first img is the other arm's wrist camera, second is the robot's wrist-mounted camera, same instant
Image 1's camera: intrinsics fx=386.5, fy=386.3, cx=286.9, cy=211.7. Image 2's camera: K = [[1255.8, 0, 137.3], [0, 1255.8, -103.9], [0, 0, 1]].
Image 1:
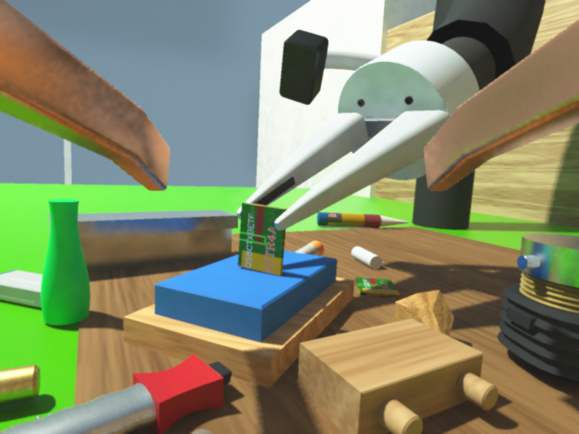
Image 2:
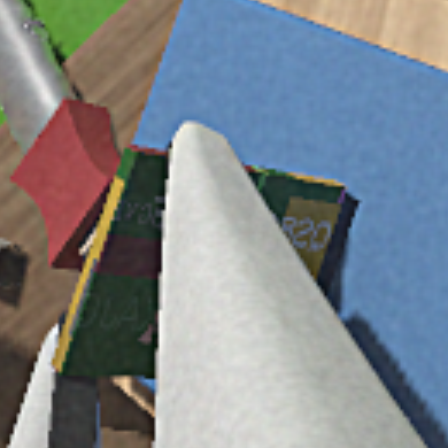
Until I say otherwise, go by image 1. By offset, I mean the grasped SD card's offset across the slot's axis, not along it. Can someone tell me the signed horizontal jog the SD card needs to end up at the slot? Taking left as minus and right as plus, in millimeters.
+1.8 mm

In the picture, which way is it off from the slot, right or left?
left

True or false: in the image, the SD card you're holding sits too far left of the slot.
True

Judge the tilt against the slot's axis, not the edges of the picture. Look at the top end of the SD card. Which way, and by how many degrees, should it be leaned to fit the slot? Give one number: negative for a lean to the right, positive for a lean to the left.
+2°

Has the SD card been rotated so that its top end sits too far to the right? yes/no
yes

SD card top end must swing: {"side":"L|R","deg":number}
{"side":"L","deg":2}
